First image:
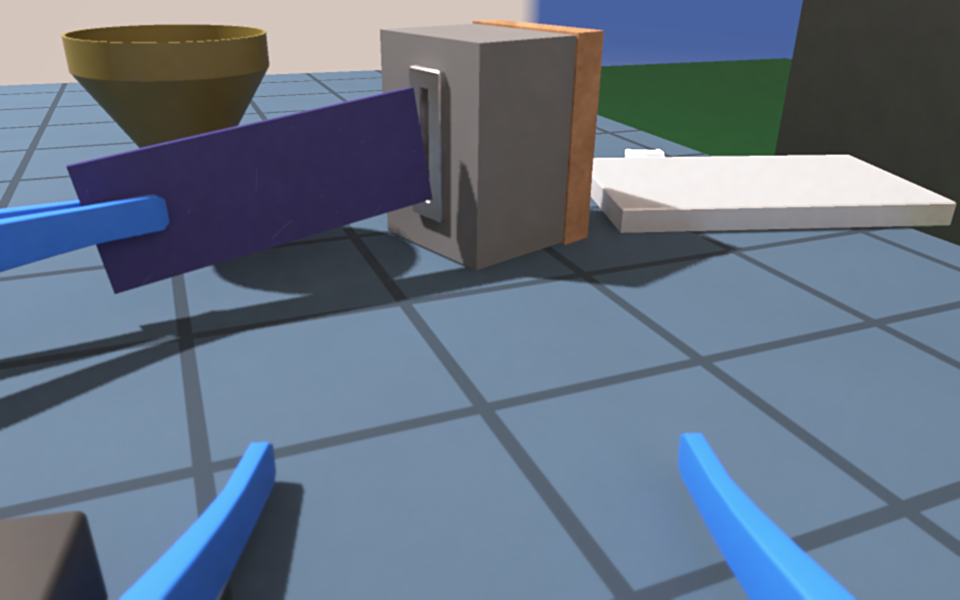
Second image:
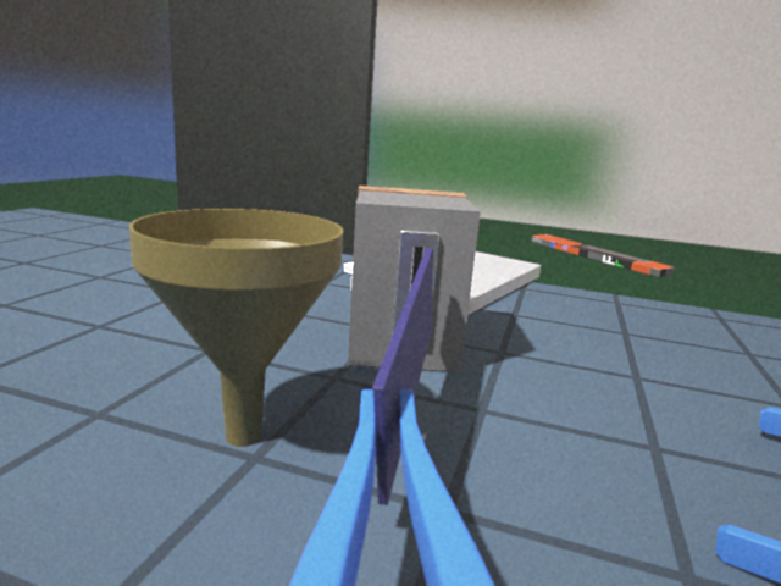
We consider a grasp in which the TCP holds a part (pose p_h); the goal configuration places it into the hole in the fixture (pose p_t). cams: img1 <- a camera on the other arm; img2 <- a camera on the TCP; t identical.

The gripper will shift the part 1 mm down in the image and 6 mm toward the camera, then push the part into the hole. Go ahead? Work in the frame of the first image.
No. That move goes the wrong way. Tilt the part's back end 4° up in the image and 13° toward the camera, pivoting on its tip. Turn it 5° clockwise, as seen from its back end. Shift the part 1 mm down in the image and 6 mm away from the camera. Then slide it straight in.

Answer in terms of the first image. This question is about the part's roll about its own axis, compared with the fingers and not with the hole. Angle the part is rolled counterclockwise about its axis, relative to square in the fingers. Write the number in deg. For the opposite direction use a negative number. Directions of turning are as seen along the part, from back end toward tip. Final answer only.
1
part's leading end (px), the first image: [421, 144]
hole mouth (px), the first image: [424, 146]
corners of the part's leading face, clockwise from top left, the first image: [410, 86], [413, 87], [432, 199], [429, 197]
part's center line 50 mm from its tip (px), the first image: [262, 186]
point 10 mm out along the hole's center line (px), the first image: [398, 150]
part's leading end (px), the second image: [429, 289]
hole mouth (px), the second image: [415, 290]
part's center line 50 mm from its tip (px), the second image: [409, 353]
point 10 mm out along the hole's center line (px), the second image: [416, 297]
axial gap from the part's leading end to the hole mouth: 5 mm
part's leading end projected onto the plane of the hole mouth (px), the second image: [428, 285]
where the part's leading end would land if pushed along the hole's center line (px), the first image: [434, 142]
